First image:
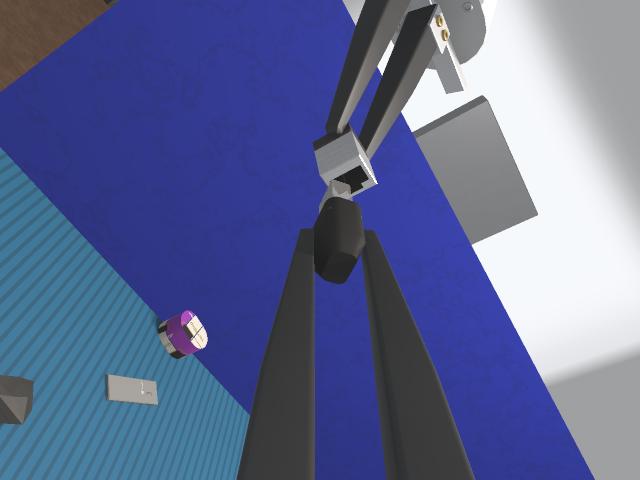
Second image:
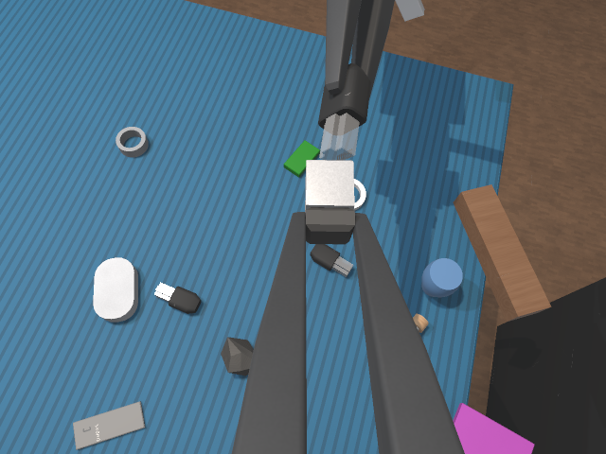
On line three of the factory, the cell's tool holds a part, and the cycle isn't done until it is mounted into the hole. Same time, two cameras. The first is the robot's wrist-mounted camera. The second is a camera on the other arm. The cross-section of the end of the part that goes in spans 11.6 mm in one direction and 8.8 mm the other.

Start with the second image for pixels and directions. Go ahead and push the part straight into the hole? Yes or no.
No. Tilt the part's back end 8° left and 4° closer to the camera, pivoting on its leading end. Twist it 39° clockwise, as seen from its back end. Shift the part 3.0 mm left and 5.9 mm closer to the camera. Then slide it straight in.
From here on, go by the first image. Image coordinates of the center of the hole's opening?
(349, 180)
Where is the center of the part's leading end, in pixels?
(334, 195)
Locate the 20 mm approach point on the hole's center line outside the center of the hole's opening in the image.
(359, 216)
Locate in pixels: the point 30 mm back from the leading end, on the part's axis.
(337, 250)
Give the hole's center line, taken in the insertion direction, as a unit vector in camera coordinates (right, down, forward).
[-0.12, -0.66, 0.74]
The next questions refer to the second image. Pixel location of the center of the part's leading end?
(336, 157)
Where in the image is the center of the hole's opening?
(328, 170)
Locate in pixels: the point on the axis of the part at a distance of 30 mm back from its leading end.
(346, 90)
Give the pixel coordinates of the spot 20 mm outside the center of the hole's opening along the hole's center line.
(327, 119)
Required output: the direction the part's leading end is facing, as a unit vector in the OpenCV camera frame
[-0.15, 0.90, -0.41]
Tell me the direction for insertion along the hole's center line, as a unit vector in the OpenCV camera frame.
[-0.02, 0.93, -0.36]
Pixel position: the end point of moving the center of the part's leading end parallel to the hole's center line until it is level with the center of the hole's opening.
(337, 178)
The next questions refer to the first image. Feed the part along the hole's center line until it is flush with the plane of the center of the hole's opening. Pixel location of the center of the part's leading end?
(330, 181)
